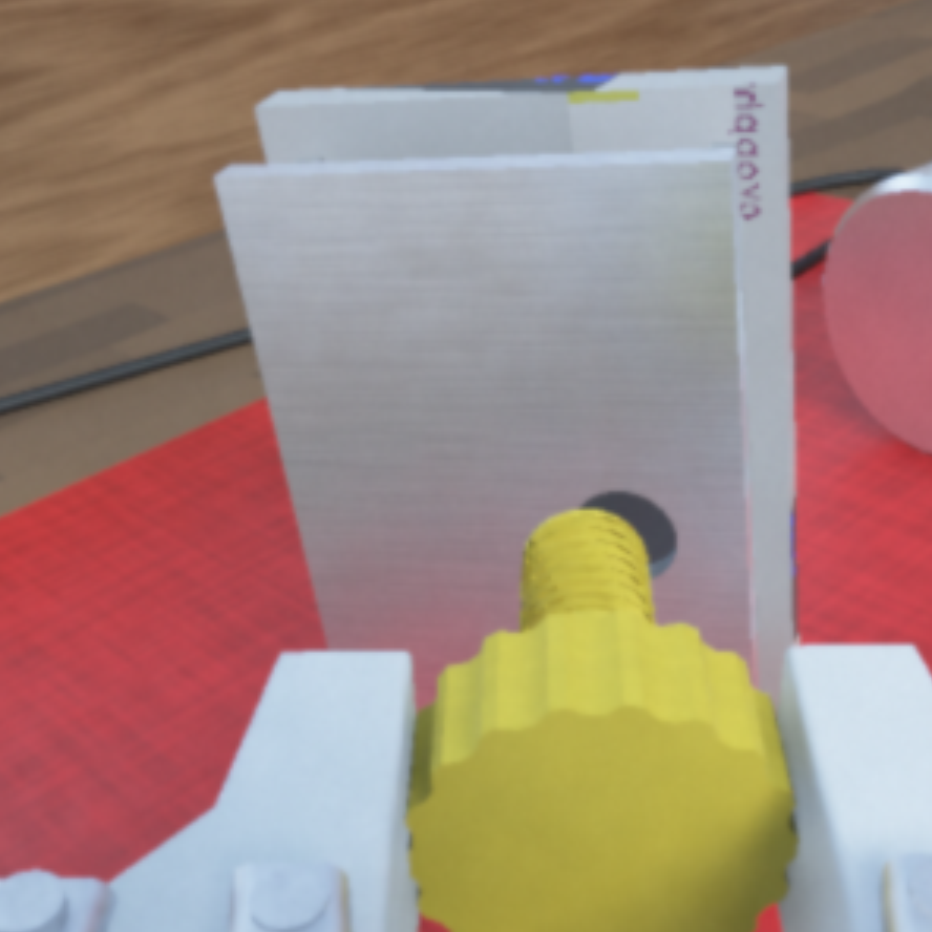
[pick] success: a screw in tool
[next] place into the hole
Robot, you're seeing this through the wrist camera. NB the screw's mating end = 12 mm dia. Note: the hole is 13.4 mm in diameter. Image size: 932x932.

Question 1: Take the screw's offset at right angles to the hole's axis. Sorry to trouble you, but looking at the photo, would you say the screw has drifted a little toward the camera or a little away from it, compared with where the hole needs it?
toward
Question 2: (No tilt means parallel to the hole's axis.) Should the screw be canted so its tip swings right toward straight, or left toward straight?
Right
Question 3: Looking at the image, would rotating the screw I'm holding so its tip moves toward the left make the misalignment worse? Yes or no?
Yes
